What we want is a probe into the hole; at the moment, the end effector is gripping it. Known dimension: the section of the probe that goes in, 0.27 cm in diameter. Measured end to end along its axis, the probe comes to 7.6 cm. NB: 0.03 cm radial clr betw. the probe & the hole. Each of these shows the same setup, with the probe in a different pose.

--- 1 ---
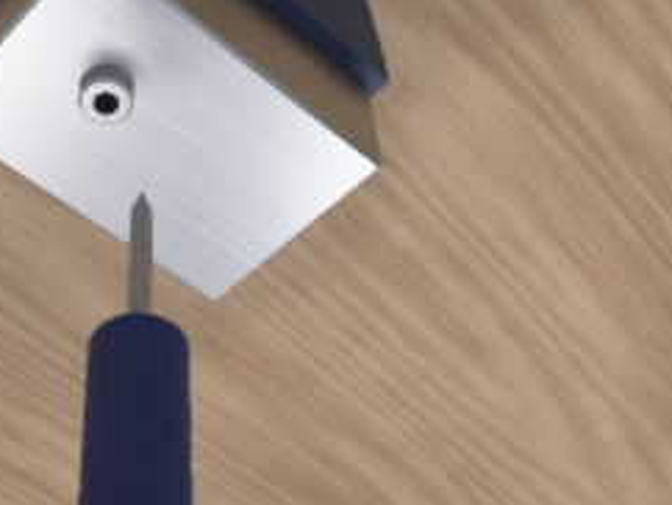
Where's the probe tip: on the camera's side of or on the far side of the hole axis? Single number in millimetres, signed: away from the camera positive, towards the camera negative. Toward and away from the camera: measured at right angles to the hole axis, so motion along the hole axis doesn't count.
6.8
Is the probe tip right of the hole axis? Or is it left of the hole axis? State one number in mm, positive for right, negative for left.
4.9
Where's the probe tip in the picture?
(141, 192)
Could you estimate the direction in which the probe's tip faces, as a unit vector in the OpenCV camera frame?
[0.01, -0.69, 0.73]

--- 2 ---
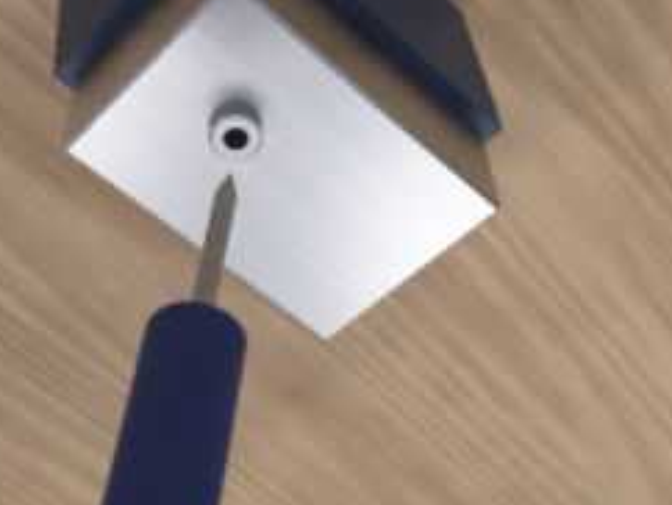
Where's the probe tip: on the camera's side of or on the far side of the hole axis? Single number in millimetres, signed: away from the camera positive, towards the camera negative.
-1.7
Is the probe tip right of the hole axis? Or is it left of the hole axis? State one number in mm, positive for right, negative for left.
-0.7
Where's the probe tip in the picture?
(230, 173)
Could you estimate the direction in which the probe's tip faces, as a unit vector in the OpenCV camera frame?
[0.17, -0.71, 0.68]

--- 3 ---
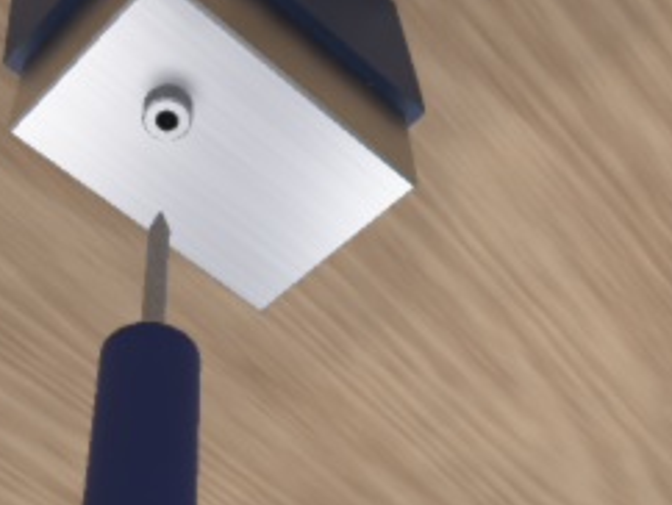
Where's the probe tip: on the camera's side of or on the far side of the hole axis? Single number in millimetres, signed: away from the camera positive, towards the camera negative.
0.0
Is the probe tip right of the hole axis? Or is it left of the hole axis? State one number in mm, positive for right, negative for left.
0.0
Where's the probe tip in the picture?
(160, 212)
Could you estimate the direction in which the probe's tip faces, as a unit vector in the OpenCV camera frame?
[0.05, -0.65, 0.76]

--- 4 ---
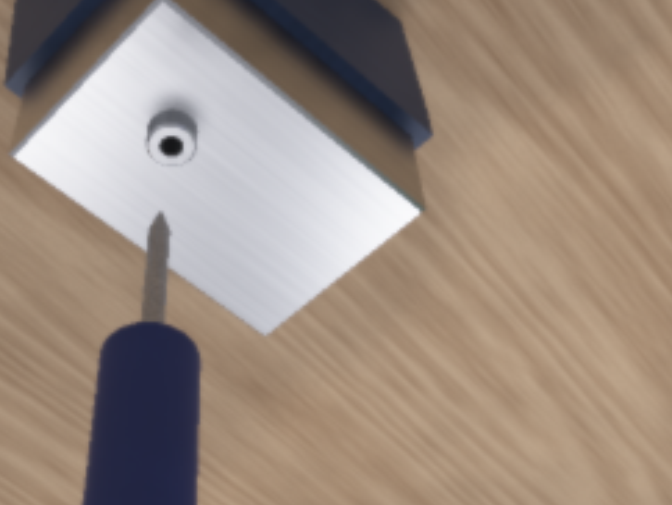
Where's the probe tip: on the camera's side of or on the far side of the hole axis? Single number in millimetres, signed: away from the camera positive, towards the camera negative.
-1.1
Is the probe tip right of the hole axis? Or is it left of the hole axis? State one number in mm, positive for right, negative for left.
-0.8
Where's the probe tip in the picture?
(160, 212)
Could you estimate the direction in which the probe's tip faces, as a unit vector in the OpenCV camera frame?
[0.05, -0.65, 0.76]

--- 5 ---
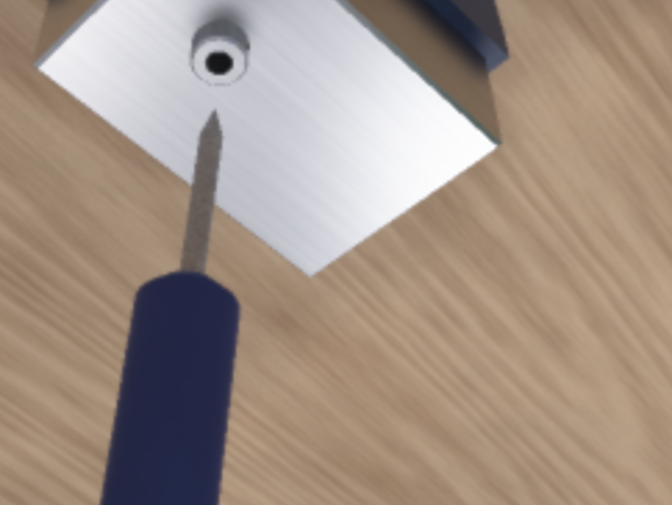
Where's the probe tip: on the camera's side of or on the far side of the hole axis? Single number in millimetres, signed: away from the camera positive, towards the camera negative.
1.6
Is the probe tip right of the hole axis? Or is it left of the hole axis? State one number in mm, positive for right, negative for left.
-0.1
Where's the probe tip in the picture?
(214, 110)
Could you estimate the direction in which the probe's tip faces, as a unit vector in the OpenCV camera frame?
[0.13, -0.82, 0.56]
